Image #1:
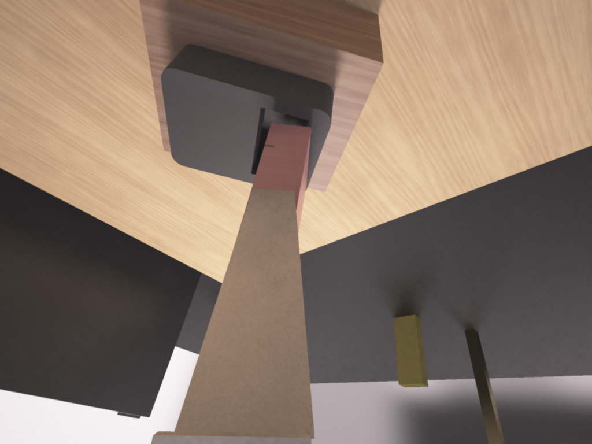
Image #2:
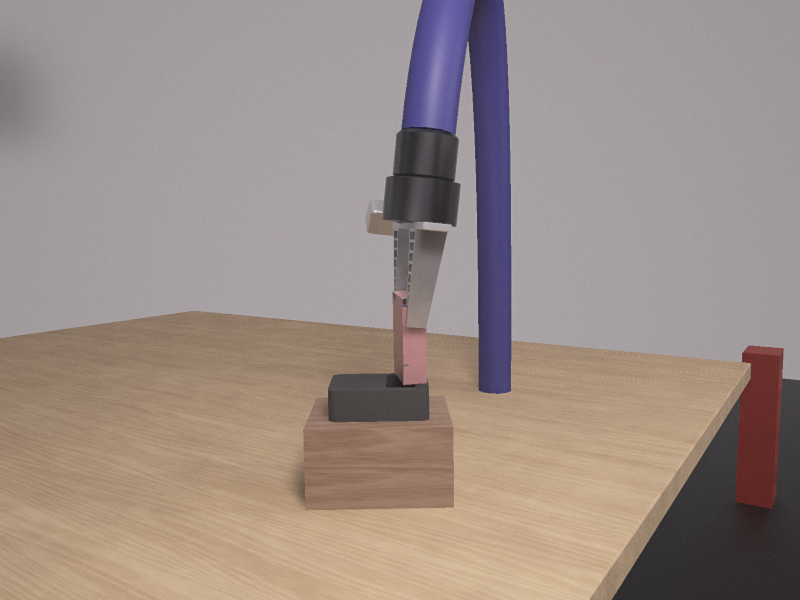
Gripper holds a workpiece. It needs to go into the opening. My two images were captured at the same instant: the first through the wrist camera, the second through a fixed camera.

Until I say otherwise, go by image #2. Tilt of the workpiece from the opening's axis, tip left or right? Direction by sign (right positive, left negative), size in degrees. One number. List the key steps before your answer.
Tip at [409, 377]
30 mm back along its center line: [409, 346]
If it were straight, that would be at [409, 345]
The difference has a component of 0.1 px left
At about 1.08 px/mm, that's 0.1 / 1.08 = 0.1 mm
Its back end leans asin(0.1 / 30) = 0° that way
Answer: 0

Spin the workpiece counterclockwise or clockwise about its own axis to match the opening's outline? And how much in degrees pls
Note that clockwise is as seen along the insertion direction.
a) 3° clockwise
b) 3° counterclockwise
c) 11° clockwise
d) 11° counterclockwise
c

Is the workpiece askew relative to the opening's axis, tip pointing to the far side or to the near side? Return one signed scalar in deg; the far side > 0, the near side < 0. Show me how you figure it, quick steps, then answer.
If it were straight, the workpiece would be seen about 77° from end-on
It's seen about 74° from end-on
Its back end leans 77 - 74 = 3° to the near side, so its tip points to the far side
Answer: 3

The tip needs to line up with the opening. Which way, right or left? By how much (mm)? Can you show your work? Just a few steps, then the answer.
Tip at [409, 377], opening at [400, 380]
Gap along the axis ≈ 3.1 mm
Pushed straight in, it lands at [409, 380]
Its miss has a component of 9.5 px right
Scale that way ≈ 1.07 px/mm
Offset = 9.5 / 1.07 = 8.9 mm
Answer: left, 8.9 mm

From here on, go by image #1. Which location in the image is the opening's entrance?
[276, 149]

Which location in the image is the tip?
[290, 156]

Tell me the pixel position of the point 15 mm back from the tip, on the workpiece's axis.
[286, 174]

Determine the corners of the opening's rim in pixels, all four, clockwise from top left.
[260, 107], [308, 120], [289, 183], [250, 173]

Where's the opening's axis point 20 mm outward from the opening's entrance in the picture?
[271, 172]

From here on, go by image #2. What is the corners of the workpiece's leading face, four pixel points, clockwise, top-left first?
[393, 371], [415, 370], [426, 383], [403, 385]

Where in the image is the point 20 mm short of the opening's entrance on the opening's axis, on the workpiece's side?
[400, 359]

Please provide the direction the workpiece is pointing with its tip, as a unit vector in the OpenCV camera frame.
[0.02, 0.99, 0.17]

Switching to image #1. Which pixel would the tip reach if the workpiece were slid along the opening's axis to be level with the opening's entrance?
[291, 153]

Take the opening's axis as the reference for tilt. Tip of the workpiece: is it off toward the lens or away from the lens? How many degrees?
Toward the lens, 3°

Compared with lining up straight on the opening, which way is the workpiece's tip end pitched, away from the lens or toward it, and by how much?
Toward the lens, 3°
